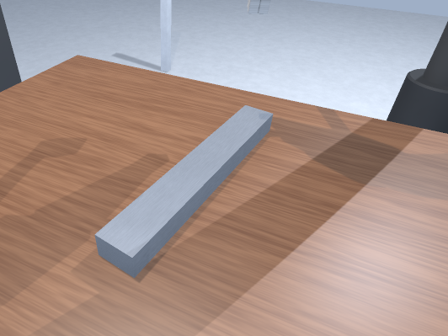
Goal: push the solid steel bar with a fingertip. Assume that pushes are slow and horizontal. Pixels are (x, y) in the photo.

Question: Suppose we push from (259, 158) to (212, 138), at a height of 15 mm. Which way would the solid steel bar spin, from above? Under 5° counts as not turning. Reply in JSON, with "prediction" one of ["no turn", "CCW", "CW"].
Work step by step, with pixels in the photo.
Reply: In the photo, it goes mostly left.
The center of mass is at (203, 169).
The push's line passes above the center of mass.
Pushing left, above the center of mass, turns it counterclockwise.
Answer: {"prediction": "CCW"}
